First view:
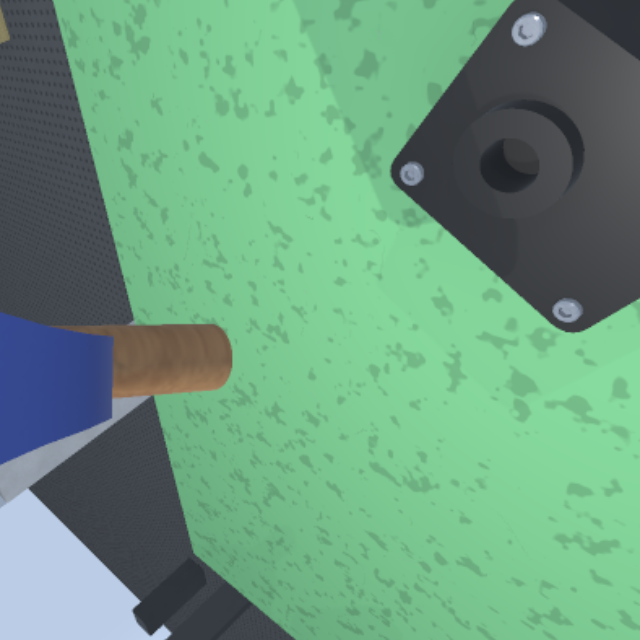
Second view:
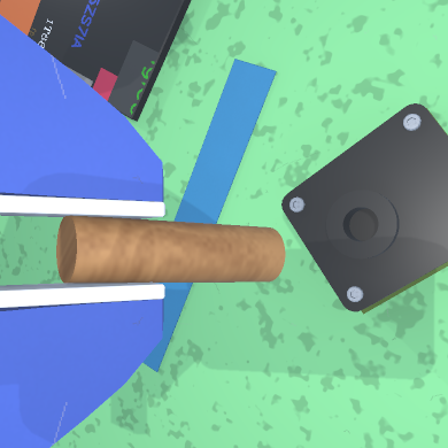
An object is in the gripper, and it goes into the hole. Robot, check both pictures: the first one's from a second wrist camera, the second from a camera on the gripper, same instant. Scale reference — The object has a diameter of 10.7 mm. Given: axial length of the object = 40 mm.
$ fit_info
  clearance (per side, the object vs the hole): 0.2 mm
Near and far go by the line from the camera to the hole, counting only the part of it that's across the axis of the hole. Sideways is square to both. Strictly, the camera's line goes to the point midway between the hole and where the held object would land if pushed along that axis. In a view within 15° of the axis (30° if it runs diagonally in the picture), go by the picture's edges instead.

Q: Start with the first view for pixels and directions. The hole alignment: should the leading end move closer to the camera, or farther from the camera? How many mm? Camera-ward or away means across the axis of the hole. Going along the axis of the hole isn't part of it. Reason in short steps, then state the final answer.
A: Leading end at [210, 357], hole at [508, 166]
Gap along the axis ≈ 74.6 mm
Pushed straight in, it lands at [464, 165]
Its miss has a component of 32.8 px farther from the camera
Scale that way ≈ 4.99 px/mm
Offset = 32.8 / 4.99 = 6.6 mm
So: closer, 6.6 mm
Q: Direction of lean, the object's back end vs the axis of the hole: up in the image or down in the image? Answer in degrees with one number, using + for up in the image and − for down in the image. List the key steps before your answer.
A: Leading end at [210, 357]
10 mm back along its center line: [158, 359]
If it were straight, that would be at [165, 391]
The difference has a component of 28.5 px up in the image
At about 6.52 px/mm, that's 28.5 / 6.52 = 4.4 mm
Its back end leans asin(4.4 / 10) = 26° that way, so its leading end points down in the image
So: 26
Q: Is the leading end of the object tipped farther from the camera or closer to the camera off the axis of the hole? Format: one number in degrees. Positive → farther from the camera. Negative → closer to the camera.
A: 15
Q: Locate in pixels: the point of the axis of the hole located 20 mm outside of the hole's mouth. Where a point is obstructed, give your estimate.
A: [451, 211]
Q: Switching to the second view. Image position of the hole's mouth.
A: [360, 224]
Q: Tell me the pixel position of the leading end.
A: [267, 254]
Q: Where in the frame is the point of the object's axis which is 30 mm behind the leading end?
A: [124, 250]
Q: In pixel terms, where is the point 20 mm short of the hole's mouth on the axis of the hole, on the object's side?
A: [345, 222]
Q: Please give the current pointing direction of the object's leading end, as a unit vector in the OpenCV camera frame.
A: [0.86, 0.02, 0.51]
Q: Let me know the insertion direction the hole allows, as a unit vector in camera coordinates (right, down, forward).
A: [0.49, -0.02, 0.87]
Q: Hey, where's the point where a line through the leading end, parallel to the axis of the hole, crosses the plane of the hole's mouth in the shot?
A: [353, 250]
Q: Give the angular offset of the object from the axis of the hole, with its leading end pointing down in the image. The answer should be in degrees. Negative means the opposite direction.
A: 2
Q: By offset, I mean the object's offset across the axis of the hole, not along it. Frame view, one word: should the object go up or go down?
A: up
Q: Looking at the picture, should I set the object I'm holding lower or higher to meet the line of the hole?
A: higher
